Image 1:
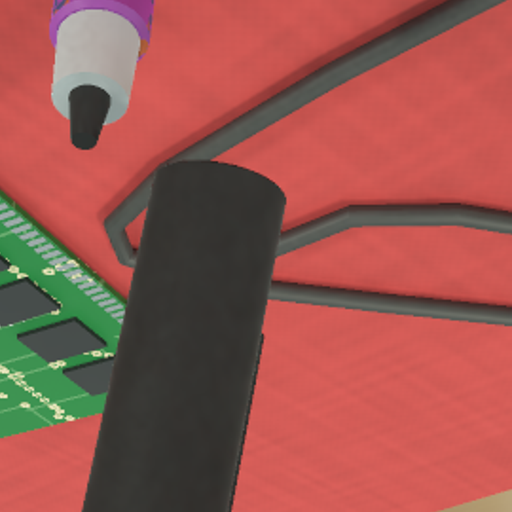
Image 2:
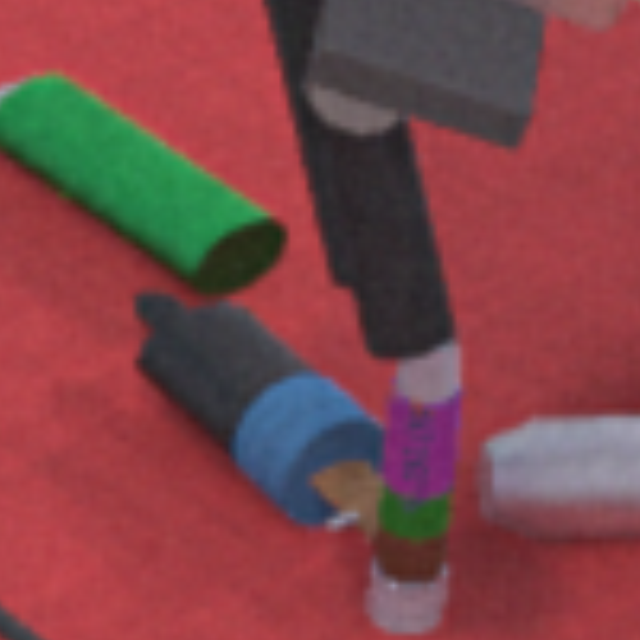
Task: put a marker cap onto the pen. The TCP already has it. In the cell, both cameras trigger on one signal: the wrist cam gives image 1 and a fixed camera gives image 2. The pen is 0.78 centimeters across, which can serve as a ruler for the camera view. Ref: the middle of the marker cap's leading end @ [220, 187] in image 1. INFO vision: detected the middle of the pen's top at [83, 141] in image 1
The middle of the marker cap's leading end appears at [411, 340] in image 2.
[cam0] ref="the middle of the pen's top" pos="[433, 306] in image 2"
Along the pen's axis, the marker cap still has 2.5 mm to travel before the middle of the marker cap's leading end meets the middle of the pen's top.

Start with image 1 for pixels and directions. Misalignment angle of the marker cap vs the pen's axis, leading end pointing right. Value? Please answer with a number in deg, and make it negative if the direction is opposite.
6
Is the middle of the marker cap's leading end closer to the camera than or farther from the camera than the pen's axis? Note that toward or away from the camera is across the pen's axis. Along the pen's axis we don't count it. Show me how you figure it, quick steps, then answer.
Image 1: leading end at [220, 187], pen at [83, 141]
Image 2: leading end at [411, 340], pen at [433, 306]
Let g be the gap along the axis, d the offset away from image 1's camera, and s the offset to the right in image 1
s ≈ 12.5 mm
In image 1 it looks 2.1 mm out along the axis: 0.76 g + 0.64 d - 0.05 s = 2.1
In image 2 it looks -2.4 mm across the axis (right is positive): -1.0 d - 0.09 s = -2.4
Solving: g = 2.5 mm, d = 1.3 mm
Answer: Farther
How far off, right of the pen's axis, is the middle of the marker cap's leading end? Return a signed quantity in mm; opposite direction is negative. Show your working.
Leading end at [220, 187], pen at [83, 141]
Gap along the axis ≈ 2.5 mm
Pushed straight on, it lands at [221, 165]
Its miss has a component of 140.0 px right
Scale that way ≈ 11.24 px/mm
Offset = 140.0 / 11.24 = 12.5 mm
Answer: 12.5
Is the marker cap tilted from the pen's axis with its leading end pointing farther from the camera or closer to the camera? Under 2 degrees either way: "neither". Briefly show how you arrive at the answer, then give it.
If it were straight, the marker cap would be seen about 51° from end-on
It's seen about 68° from end-on
Its tail end leans 68 - 51 = 17° farther from the camera, so its leading end points closer to the camera
Answer: Closer
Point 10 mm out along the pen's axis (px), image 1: [70, 232]
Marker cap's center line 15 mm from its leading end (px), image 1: [187, 348]
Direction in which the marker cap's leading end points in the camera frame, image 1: [0.20, -0.95, 0.23]
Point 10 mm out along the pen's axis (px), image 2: [440, 240]
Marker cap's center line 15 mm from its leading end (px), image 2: [386, 234]
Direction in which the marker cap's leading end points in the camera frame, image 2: [0.22, 0.89, 0.40]
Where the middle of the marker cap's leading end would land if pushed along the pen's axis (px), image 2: [409, 357]
